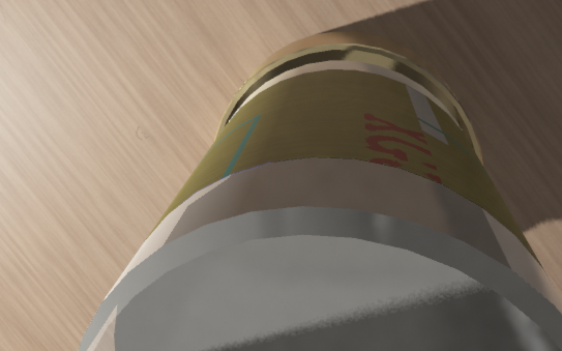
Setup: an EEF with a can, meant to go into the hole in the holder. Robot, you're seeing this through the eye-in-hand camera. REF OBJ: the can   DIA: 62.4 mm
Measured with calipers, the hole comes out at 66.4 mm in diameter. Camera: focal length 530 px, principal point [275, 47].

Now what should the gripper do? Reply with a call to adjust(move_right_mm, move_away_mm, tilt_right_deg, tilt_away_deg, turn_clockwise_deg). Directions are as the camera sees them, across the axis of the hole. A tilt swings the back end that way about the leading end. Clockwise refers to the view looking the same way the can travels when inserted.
adjust(0.2, 1.3, 0, 0, 0)
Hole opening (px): [342, 176]
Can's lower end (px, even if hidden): [341, 183]
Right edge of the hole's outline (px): [476, 185]
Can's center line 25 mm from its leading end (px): [338, 239]
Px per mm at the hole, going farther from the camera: 3.6
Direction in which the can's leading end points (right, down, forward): [0.14, -0.19, 0.97]
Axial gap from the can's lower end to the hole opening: 7.0 mm
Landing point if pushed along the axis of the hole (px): [342, 171]
